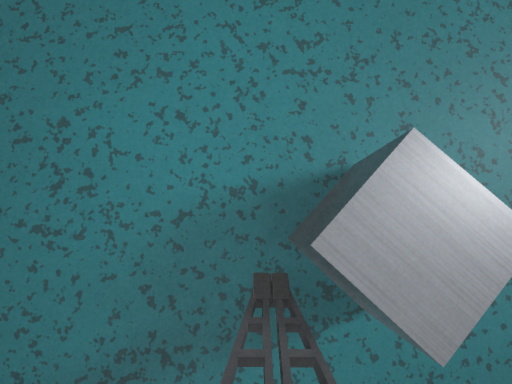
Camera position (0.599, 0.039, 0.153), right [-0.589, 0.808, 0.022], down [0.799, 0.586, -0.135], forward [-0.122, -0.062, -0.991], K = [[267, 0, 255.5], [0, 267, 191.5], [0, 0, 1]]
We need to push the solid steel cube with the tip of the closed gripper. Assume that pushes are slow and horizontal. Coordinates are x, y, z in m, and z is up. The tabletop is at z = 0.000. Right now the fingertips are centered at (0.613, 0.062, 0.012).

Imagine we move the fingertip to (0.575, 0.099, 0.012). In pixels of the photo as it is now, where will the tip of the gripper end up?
(370, 259)

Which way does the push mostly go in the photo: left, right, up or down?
right

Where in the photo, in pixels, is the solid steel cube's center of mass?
(385, 237)

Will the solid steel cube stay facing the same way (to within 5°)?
No.

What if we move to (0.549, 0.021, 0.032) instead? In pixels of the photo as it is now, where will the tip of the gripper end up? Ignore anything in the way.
(282, 120)

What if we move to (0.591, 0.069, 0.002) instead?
(301, 248)

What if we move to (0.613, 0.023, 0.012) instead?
(210, 232)
